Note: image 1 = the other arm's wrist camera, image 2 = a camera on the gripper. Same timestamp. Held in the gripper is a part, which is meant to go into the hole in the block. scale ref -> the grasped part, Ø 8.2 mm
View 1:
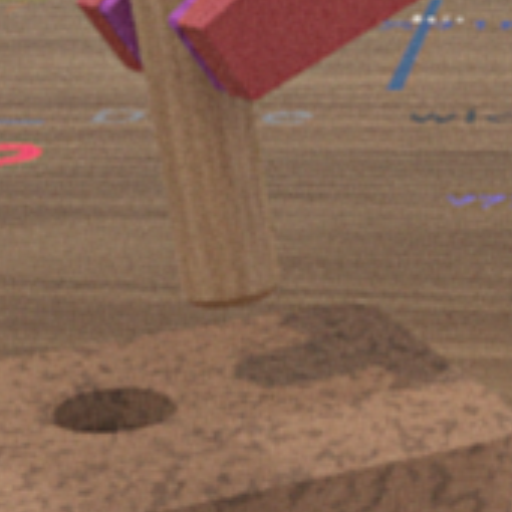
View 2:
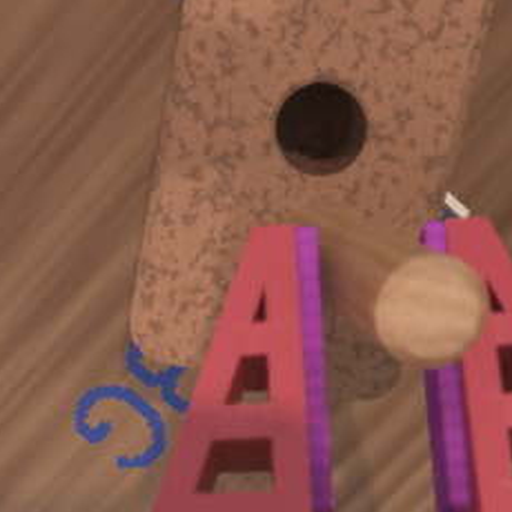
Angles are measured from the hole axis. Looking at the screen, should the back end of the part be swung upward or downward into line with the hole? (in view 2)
downward
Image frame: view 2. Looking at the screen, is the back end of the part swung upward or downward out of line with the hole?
upward
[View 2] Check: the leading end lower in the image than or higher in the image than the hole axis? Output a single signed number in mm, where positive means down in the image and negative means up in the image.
11.2
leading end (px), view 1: [233, 298]
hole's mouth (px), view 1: [113, 404]
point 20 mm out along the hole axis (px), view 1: [96, 166]
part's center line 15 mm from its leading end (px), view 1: [204, 120]
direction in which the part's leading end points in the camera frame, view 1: [0.15, 0.97, 0.20]
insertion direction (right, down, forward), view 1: [0.02, 0.95, 0.30]
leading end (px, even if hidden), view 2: [314, 242]
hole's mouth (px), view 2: [321, 130]
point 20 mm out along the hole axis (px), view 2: [332, 145]
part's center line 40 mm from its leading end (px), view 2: [429, 310]
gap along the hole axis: 6.9 mm
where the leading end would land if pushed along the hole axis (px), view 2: [312, 232]
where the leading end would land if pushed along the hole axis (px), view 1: [237, 375]
